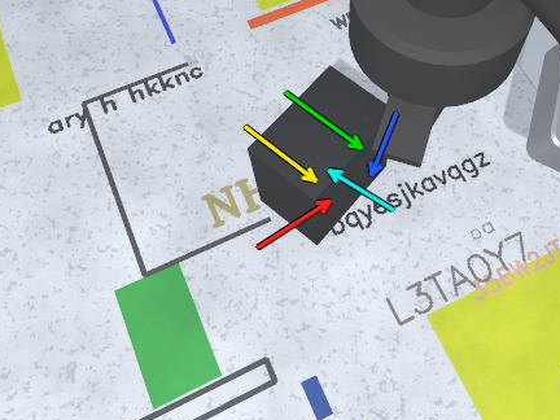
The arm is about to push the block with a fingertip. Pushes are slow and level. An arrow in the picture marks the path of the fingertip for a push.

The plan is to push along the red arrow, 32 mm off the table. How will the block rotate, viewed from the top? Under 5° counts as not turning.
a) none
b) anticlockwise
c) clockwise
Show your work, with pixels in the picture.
The push goes from [258, 247] to [329, 201].
In the picture, it goes mostly right.
The center of mass is at [323, 158].
The push's line passes below the center of mass.
Pushing right, below the center of mass, turns it counterclockwise.
Answer: b
